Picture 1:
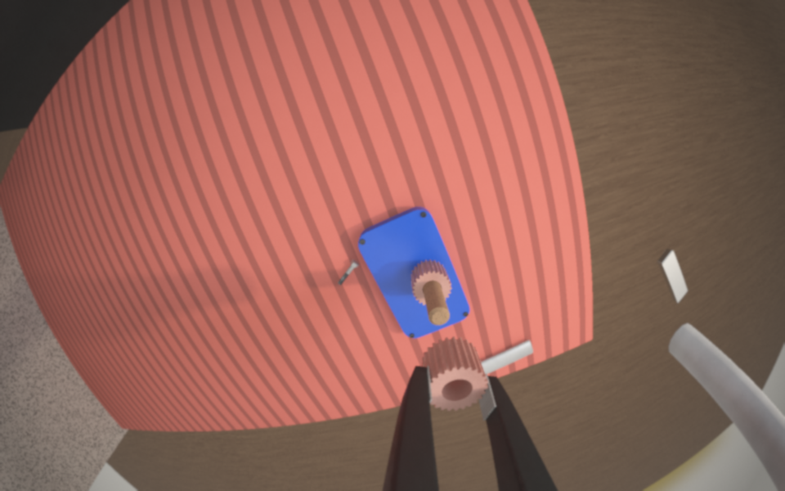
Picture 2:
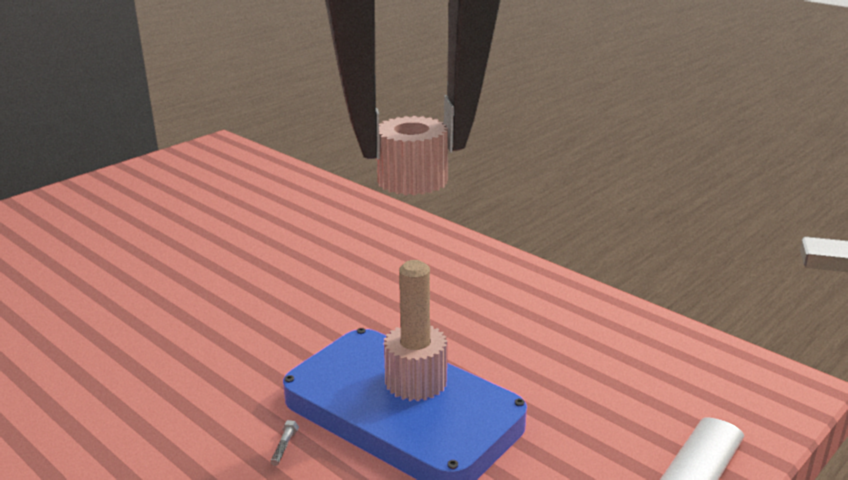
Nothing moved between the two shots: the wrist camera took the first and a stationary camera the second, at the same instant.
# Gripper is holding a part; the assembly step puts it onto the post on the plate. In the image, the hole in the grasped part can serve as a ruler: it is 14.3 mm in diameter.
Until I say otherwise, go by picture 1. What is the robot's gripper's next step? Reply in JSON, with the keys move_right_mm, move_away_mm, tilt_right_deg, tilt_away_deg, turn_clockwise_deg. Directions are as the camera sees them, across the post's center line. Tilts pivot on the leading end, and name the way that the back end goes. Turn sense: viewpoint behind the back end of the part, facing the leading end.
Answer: {"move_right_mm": 0.0, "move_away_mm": 0.0, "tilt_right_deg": 0, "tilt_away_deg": 0, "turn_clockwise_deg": 0}
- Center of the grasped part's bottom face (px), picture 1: [449, 359]
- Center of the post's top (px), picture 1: [439, 318]
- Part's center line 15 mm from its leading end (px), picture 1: [454, 379]
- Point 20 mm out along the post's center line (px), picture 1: [444, 336]
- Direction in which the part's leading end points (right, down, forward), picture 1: [-0.01, -0.34, 0.94]
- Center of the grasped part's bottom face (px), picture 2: [412, 180]
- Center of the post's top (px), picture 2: [414, 265]
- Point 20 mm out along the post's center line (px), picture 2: [413, 224]
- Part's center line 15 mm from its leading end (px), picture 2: [412, 146]
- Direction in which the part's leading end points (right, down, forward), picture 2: [0.01, 0.89, 0.46]
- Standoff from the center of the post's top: 0.0401 m
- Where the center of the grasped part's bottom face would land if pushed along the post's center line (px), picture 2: [414, 265]
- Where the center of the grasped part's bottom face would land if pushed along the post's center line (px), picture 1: [439, 318]
